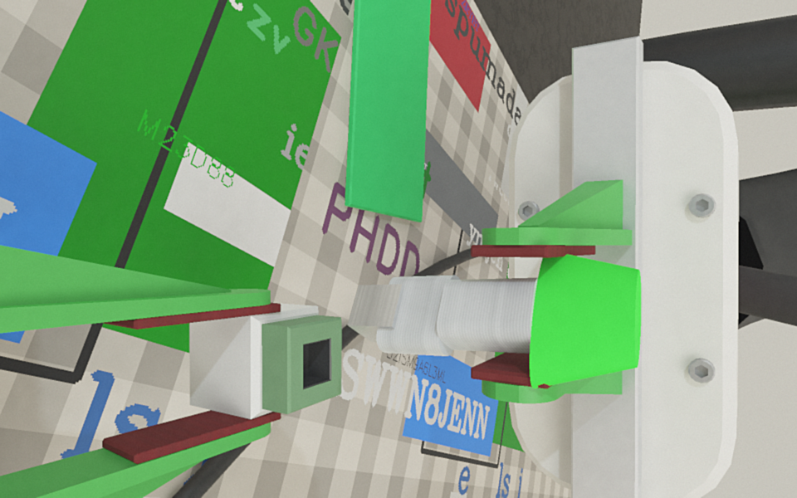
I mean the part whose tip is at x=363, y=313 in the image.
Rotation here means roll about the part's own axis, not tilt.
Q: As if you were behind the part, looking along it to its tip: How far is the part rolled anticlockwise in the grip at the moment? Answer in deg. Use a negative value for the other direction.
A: -29.6

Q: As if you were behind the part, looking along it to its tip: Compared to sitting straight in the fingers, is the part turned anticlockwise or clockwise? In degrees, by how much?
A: Clockwise, 29.6 deg

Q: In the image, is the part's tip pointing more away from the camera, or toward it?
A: Away

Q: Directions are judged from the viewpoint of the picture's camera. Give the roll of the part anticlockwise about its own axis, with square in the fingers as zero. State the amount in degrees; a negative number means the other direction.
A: -29.6
